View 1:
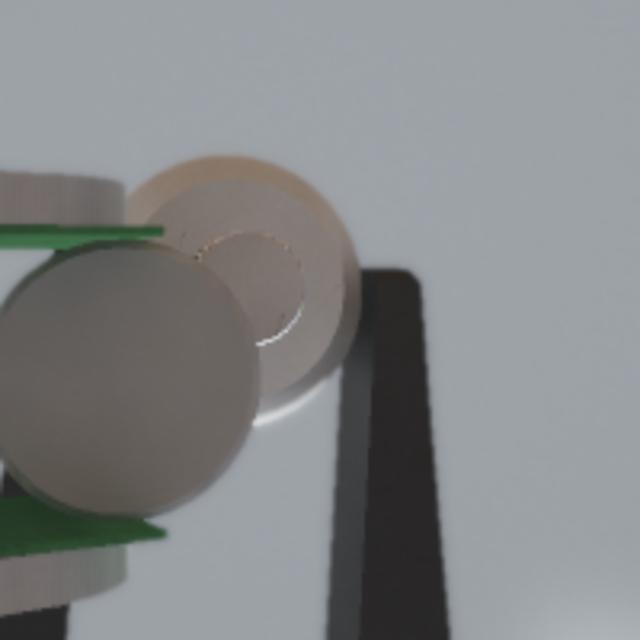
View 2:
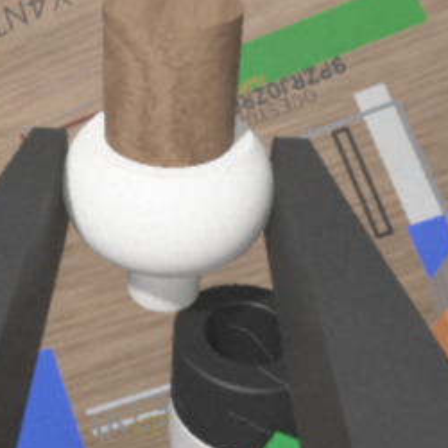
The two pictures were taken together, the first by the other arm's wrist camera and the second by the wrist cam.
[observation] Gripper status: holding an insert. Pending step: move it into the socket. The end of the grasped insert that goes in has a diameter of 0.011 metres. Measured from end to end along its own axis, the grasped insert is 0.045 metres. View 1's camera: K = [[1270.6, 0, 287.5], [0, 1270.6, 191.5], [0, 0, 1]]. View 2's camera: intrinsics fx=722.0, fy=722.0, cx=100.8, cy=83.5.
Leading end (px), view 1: (248, 287)
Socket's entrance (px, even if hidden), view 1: (114, 365)
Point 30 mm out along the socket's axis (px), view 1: (109, 353)
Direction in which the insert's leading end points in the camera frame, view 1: [0.15, -0.09, -0.98]
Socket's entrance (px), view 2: (247, 331)
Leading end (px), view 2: (163, 287)
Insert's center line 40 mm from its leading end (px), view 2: (171, 43)
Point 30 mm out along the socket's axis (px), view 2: (265, 146)
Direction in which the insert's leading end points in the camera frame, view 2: [0.01, 0.91, 0.42]
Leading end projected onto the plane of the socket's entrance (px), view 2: (163, 288)
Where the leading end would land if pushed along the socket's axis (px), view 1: (249, 287)
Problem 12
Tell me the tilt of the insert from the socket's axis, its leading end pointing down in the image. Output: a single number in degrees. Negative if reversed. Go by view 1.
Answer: 0
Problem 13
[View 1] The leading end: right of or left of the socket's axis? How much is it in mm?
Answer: Right, 12.4 mm
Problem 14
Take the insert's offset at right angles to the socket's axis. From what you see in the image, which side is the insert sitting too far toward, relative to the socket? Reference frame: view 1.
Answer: The right
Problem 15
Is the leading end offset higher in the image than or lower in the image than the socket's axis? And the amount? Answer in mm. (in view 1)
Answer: Higher, 7.1 mm
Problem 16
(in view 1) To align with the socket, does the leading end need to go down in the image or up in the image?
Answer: Down
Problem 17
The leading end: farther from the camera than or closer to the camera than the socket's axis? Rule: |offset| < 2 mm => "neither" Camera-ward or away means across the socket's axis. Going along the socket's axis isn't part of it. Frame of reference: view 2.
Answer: Farther
